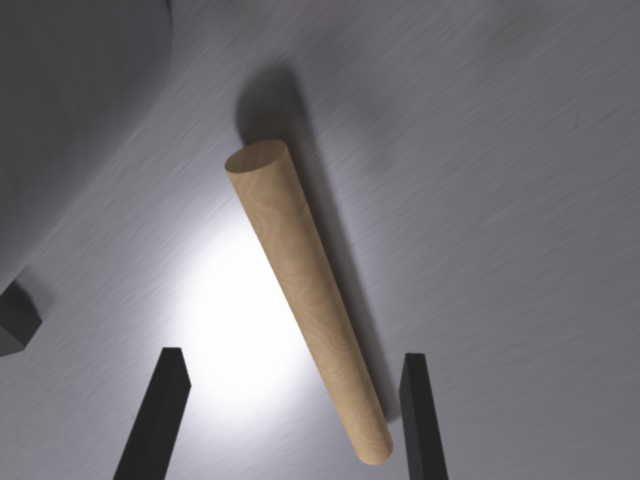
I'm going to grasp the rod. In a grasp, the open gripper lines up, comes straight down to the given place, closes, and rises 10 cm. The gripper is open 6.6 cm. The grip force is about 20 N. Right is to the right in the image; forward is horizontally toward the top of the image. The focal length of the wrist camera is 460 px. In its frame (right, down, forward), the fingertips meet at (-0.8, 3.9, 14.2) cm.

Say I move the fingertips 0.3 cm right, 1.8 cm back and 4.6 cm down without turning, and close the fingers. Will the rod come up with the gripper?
No

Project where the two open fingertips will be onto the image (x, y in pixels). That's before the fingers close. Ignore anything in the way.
(231, 299) and (391, 302)

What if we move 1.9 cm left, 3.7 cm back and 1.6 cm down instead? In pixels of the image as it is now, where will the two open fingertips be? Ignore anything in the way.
(167, 388) and (338, 392)

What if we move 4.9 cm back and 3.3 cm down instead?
(227, 373) and (380, 377)
